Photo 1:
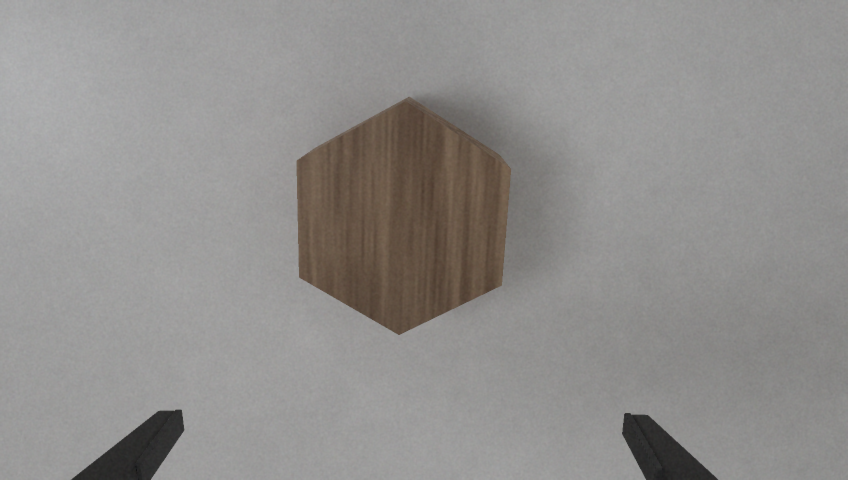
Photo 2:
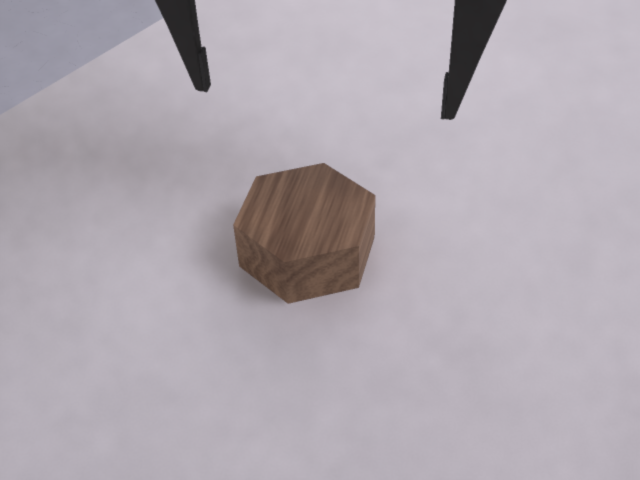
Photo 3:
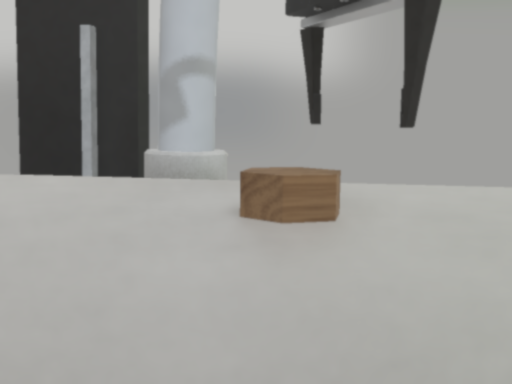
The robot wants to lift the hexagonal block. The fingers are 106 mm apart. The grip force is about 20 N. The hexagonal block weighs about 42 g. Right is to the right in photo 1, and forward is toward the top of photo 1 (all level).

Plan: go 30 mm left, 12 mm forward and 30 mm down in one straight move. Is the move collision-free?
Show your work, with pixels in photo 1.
Path of the gripper's tip: (402, 421) to (302, 322)
Height above the table: 53 mm to 23 mm
Nothing is in the way.
Answer: Yes.
